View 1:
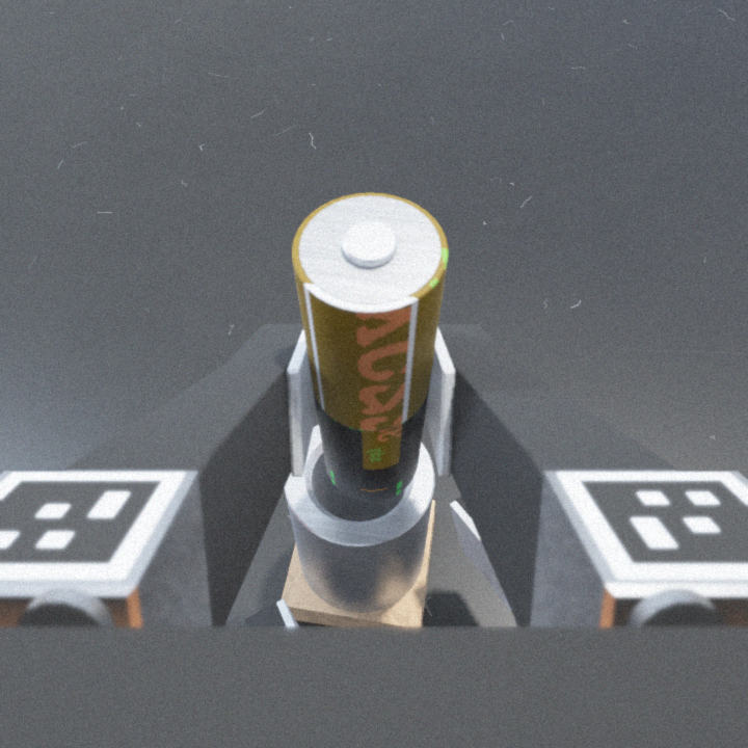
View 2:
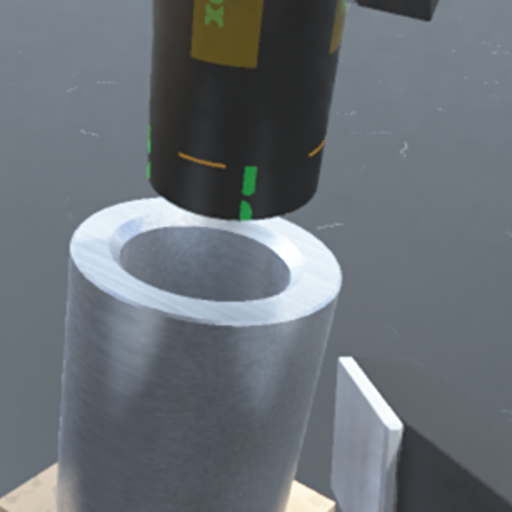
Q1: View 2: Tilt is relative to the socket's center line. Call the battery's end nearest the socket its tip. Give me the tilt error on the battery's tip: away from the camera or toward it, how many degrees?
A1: Away from the camera, 7°
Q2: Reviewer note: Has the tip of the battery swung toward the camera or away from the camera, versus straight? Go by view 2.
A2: The tip has swung 7° away from the camera.
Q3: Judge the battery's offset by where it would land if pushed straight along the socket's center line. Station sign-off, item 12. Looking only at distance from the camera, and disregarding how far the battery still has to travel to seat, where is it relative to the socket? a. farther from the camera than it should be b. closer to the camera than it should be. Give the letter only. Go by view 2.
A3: b
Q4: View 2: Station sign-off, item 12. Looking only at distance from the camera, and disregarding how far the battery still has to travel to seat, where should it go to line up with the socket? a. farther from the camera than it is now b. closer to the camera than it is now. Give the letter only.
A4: a
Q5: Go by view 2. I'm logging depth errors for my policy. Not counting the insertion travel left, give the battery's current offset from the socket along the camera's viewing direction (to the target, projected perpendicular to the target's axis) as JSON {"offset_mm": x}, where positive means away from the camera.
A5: {"offset_mm": -4}
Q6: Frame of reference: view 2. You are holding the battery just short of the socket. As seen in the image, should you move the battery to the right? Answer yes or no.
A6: No
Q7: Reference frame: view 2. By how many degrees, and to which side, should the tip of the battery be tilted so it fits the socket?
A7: 3° to the left
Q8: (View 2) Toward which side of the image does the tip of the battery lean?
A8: Right
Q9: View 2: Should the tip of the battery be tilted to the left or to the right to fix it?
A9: The tip should be tilted to the left.
